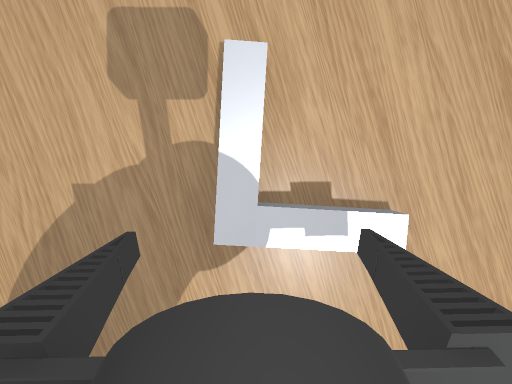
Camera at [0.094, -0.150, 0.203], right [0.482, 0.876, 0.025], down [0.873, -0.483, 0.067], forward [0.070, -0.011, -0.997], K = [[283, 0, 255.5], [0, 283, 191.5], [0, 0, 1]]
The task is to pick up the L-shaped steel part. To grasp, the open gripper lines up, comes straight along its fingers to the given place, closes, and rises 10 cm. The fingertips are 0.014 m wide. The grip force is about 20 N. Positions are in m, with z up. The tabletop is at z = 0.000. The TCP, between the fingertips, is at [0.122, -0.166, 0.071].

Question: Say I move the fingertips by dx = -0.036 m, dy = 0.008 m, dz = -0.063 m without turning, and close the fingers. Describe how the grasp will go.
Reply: It's held firmly, and lifts cleanly.

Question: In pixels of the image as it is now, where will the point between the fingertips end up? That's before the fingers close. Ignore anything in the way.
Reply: [234, 169]

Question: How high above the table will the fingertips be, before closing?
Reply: 0.008 m
